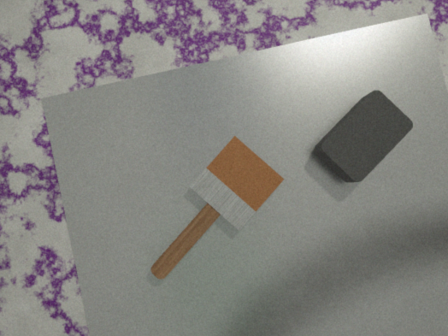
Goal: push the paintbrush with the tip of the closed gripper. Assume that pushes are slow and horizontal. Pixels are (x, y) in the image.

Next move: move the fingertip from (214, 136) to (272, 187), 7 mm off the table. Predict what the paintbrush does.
It slides, and turns clockwise by about 45° (seen from above).
